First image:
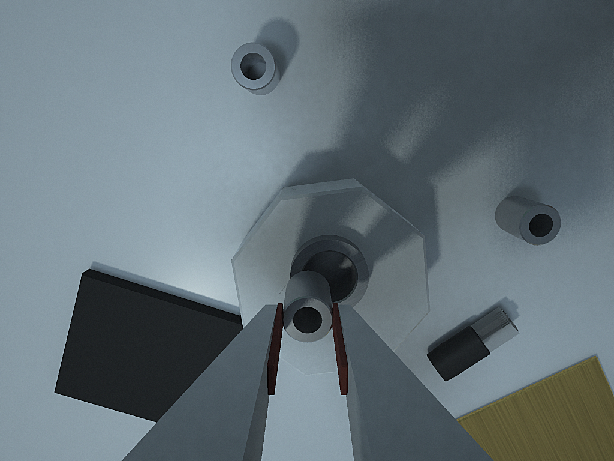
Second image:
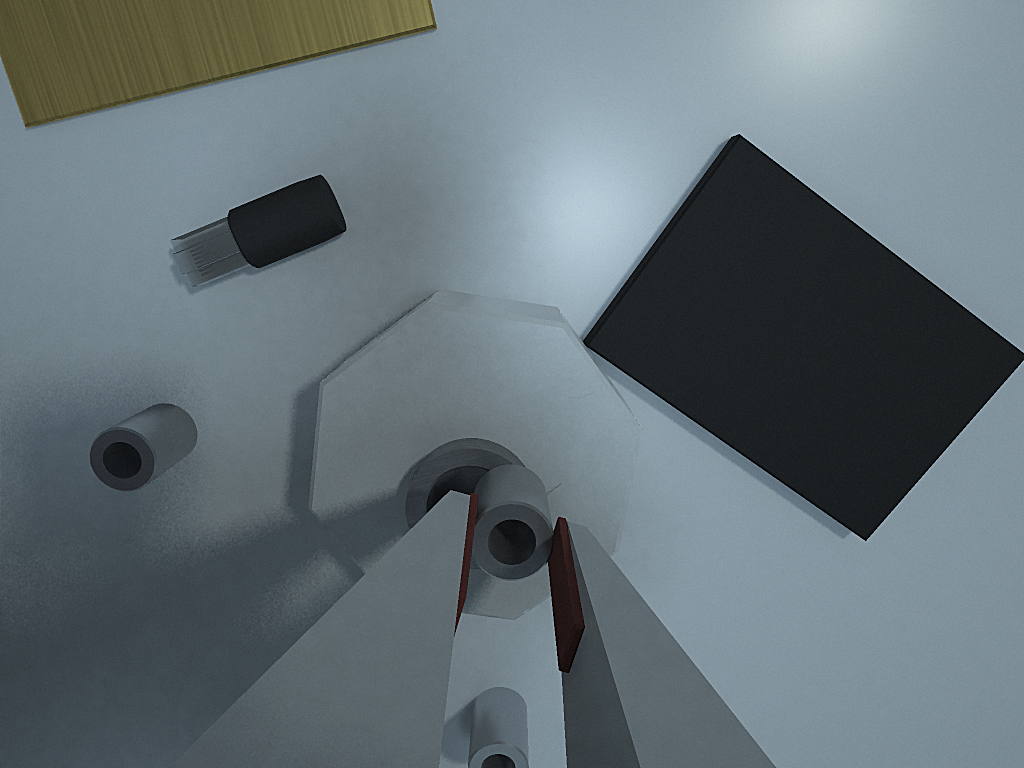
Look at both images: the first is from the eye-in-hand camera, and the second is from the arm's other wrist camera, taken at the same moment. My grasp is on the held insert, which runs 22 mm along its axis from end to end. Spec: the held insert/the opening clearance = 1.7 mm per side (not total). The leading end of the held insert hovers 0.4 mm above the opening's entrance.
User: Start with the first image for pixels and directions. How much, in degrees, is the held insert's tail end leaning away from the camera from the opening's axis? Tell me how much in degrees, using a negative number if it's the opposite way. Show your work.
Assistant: Leading end at [308, 291]
20 mm back along its center line: [307, 317]
If it were straight, that would be at [308, 315]
The difference has a component of 2.1 px further from the camera
At about 3.02 px/mm, that's 2.1 / 3.02 = 0.7 mm
Its tail end leans asin(0.7 / 20) = 2° that way, so its leading end points nearer to the camera
So: +2
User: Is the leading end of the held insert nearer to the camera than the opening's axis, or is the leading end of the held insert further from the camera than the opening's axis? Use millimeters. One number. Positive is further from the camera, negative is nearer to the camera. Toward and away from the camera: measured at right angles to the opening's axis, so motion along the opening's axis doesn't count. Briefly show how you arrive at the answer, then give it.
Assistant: The first image: leading end at [308, 291], opening at [329, 277]
The second image: leading end at [510, 499], opening at [470, 510]
Let g be the gap along the axis, d the offset away from the first image's camera, and s the offset to the right in the first image
s ≈ -7.9 mm
In the first image it looks 3.6 mm out along the axis: 0.34 g + 0.94 d + 0.07 s = 3.6
In the second image it looks -3.3 mm out along the axis: 0.4 g - 0.92 d - 0.05 s = -3.3
Solving: g = 0.5 mm, d = 4.2 mm
So: +4.2
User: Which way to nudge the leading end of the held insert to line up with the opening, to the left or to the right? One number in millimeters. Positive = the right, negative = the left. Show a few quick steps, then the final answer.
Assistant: Leading end at [308, 291], opening at [329, 277]
Gap along the axis ≈ 0.4 mm
Pushed straight in, it lands at [308, 290]
Its miss has a component of 22.3 px to the left
Scale that way ≈ 2.83 px/mm
Offset = 22.3 / 2.83 = 7.9 mm
So: +7.9
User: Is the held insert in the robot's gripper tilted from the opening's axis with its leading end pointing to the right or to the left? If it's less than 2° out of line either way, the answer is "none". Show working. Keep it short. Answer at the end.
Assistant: Leading end at [308, 291]
20 mm back along its center line: [307, 317]
If it were straight, that would be at [308, 315]
The difference has a component of 0.6 px to the left
At about 3.25 px/mm, that's 0.6 / 3.25 = 0.2 mm
Its tail end leans asin(0.2 / 20) = 1° that way, so its leading end points to the right
So: none
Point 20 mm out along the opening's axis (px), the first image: [332, 299]
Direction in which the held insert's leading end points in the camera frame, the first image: [0.01, -0.26, 0.97]
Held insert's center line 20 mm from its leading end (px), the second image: [511, 538]
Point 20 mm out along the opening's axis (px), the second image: [463, 553]
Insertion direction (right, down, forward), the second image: [0.00, -0.22, 0.98]
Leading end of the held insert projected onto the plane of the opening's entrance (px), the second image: [510, 498]
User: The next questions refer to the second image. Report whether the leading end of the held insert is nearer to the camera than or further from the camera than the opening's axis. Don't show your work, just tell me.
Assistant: Nearer
